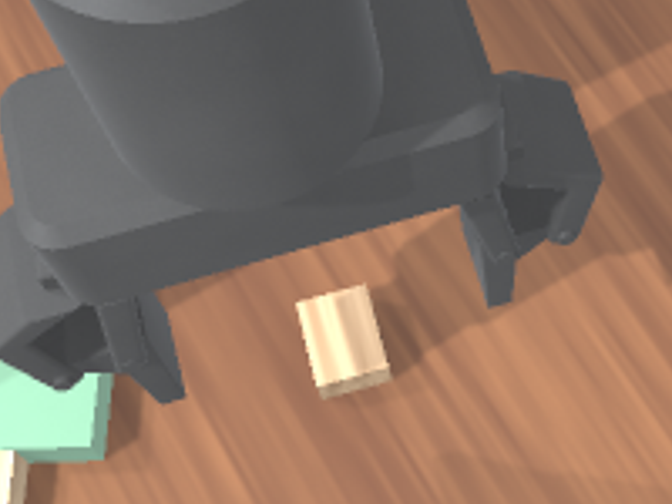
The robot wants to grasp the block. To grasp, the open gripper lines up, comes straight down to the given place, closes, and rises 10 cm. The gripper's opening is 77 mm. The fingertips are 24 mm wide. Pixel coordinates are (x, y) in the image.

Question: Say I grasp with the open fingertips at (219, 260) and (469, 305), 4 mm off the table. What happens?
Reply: It slips out as the fingers close.
